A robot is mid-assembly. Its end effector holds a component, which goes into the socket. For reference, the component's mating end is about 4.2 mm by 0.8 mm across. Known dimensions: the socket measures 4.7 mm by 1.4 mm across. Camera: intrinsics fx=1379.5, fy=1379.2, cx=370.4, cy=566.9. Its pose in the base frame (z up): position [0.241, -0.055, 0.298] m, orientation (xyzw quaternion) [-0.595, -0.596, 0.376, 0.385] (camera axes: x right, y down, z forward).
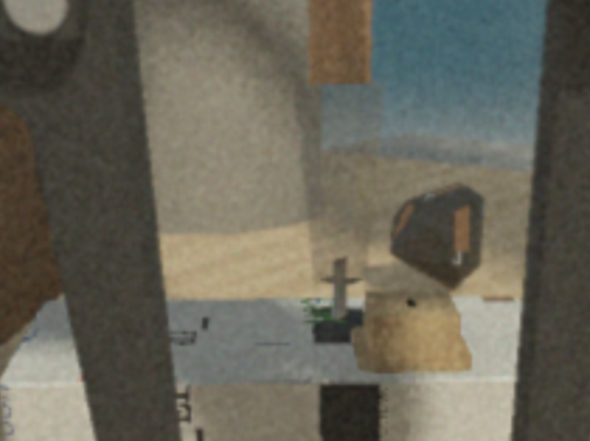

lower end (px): (340, 316)
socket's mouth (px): (411, 303)
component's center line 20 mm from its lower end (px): (340, 173)
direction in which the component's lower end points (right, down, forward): [-0.01, 0.93, 0.36]
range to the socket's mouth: 21.3 cm
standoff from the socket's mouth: 0 mm
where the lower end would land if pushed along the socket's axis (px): (340, 318)
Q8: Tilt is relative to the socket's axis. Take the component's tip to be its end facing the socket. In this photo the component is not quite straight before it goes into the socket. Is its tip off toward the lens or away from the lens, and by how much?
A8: Toward the lens, 3.8°
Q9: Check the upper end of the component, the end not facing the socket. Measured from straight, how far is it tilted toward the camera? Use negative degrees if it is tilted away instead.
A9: -3.8°
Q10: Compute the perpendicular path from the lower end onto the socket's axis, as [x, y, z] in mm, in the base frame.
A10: [-9.2, 10.6, 0.0]
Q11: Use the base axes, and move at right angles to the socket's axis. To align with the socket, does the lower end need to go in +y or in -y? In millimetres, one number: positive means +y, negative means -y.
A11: 11
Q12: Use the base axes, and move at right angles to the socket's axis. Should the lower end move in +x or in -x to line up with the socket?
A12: -x
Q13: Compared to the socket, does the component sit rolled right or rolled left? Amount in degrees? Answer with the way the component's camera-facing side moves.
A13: Can't tell exactly from this view: somewhere between 50.0 degrees left and 4.0 degrees left. I'd look again from closer, or from another side.
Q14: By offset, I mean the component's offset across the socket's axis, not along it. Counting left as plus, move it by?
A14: -10 mm
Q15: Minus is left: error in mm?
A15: -10 mm
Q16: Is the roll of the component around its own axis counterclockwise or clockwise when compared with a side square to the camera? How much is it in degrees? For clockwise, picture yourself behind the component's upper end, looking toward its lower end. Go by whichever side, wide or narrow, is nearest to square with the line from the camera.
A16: Hard to tell from this view: somewhere between 30.0 degrees clockwise and 16.0 degrees counterclockwise. A closer look or another angle would help.
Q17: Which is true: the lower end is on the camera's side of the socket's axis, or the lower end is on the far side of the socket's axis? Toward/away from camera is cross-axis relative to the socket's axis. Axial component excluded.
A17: camera's side
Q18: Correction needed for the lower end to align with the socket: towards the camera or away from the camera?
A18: away
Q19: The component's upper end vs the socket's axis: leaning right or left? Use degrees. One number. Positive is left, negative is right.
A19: 0.2
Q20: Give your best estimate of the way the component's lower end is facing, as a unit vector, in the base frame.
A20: [0.07, 0.00, -1.00]
